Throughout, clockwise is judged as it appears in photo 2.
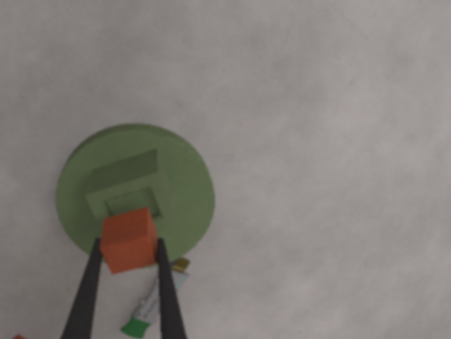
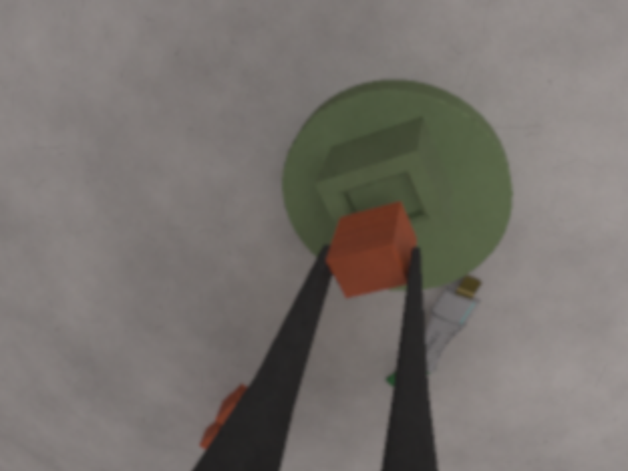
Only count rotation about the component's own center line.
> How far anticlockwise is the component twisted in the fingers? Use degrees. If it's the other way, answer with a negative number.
18
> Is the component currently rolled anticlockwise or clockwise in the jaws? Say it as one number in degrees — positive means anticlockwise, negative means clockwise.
18
